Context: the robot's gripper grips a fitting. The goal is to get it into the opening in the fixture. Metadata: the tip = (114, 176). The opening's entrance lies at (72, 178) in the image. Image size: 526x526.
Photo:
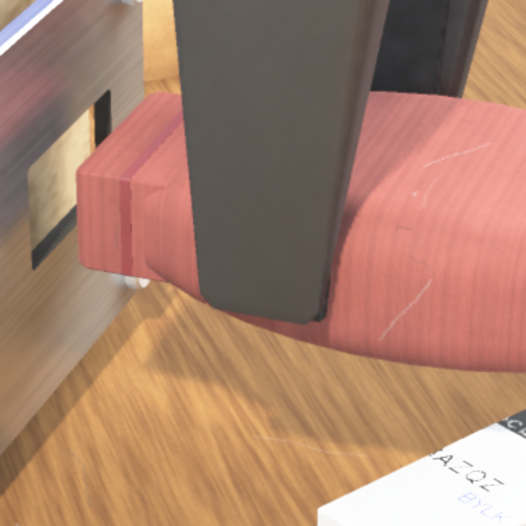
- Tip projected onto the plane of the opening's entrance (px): (72, 169)
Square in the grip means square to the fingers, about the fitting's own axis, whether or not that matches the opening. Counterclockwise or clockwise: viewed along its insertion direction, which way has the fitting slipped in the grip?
It has slipped counterclockwise in the grip.
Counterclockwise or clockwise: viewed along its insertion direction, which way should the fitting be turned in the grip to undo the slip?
It should be turned clockwise in the grip.
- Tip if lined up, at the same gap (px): (114, 184)
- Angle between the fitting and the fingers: 90°
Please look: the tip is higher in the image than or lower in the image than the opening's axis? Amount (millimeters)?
1 mm higher
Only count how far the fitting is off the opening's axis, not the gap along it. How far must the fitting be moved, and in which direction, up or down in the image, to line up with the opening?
1 mm down
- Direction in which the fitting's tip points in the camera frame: [-0.90, -0.18, 0.40]
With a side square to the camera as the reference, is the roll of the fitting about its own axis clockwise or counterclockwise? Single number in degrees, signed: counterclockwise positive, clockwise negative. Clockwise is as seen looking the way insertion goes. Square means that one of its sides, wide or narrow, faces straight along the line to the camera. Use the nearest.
28
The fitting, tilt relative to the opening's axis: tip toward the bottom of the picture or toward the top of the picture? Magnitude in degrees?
0°
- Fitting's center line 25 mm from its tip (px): (294, 204)
